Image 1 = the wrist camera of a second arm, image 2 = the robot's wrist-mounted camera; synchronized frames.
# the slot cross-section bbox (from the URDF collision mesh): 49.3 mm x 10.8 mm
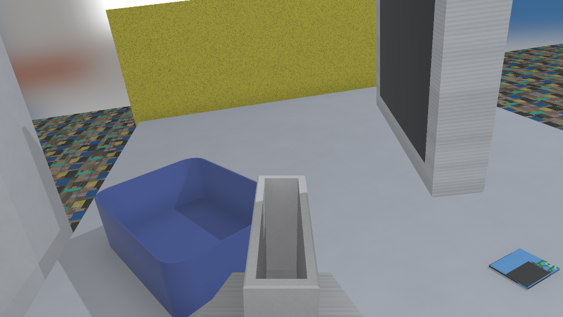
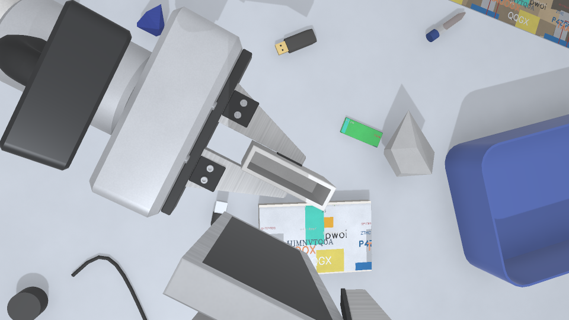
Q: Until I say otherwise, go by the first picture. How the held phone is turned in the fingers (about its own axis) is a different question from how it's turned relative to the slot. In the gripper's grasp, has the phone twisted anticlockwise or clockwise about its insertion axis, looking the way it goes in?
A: Clockwise

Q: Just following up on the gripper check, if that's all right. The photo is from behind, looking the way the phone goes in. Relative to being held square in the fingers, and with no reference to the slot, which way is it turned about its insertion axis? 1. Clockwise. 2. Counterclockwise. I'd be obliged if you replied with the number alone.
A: 1

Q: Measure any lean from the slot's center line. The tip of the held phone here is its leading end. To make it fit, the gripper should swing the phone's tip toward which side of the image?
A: Left

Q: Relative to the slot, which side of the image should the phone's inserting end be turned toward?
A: Left

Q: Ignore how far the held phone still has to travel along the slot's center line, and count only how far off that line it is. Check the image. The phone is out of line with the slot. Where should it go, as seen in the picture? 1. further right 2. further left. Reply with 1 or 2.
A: 2

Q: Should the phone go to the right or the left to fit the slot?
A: It should go to the left.

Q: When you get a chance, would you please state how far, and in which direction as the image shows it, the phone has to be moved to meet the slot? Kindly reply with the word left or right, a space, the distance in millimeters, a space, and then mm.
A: left 32.6 mm

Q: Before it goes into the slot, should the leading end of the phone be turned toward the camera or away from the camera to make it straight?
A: toward

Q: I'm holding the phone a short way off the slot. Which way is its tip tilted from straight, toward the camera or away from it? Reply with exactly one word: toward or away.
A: away
